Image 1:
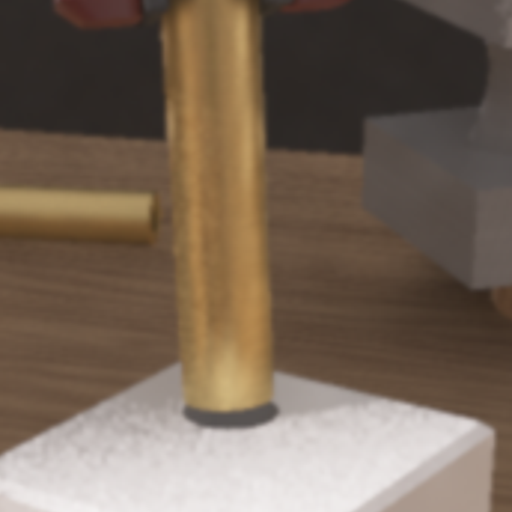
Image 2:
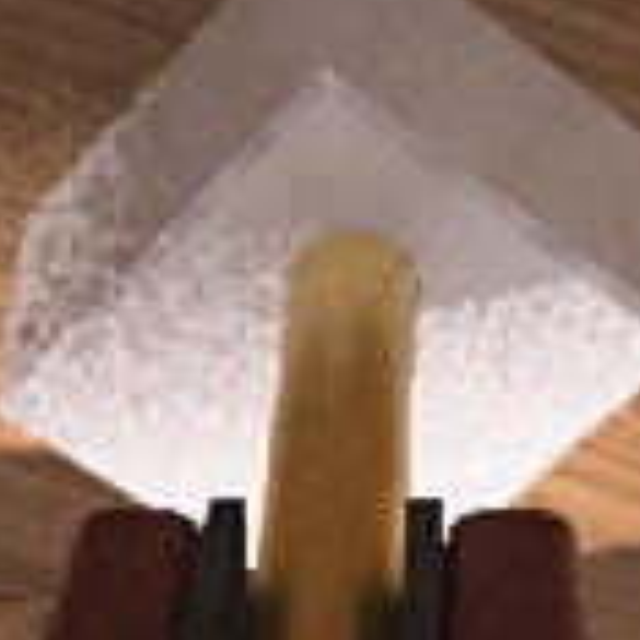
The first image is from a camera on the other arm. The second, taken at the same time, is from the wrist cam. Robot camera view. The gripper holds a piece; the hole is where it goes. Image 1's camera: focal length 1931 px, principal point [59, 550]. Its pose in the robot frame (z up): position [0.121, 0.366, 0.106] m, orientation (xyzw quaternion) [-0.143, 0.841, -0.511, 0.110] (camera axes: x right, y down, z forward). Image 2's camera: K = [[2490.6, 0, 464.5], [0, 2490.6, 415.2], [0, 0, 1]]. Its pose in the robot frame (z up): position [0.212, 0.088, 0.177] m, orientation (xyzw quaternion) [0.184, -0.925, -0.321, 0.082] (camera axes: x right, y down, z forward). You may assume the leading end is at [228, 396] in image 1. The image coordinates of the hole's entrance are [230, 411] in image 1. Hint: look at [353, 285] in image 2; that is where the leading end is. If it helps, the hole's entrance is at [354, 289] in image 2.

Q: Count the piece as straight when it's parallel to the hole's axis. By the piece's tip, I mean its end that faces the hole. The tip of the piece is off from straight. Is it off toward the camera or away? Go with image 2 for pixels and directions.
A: away
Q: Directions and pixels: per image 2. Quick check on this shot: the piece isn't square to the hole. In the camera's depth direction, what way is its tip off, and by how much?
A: Away from the camera, 6°
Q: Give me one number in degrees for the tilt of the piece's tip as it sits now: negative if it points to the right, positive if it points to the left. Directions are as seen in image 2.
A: -2°
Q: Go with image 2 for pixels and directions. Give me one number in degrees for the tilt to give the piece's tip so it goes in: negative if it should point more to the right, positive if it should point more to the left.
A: +2°
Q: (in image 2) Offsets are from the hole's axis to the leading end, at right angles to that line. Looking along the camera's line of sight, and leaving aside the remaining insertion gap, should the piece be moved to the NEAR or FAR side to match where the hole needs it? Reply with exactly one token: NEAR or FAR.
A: FAR
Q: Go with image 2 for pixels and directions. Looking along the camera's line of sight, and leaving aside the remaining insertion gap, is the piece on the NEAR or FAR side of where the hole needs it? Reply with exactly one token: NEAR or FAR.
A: NEAR
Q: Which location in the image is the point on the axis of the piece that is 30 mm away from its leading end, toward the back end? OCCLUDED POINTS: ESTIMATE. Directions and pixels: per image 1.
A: [214, 103]
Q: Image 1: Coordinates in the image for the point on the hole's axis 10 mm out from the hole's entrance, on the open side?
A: [230, 320]
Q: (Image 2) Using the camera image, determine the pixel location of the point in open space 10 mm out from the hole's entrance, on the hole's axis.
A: [354, 372]
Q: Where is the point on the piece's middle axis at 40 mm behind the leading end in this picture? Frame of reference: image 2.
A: [327, 616]
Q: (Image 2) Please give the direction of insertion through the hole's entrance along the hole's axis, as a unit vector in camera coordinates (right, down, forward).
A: [-0.03, -0.62, 0.78]
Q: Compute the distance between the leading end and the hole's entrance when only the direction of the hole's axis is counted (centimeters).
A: 0.11 cm
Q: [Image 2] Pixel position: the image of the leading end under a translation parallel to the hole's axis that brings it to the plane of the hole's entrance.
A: [353, 276]
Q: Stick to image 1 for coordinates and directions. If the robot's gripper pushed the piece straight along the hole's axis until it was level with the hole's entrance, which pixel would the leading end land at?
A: [228, 406]
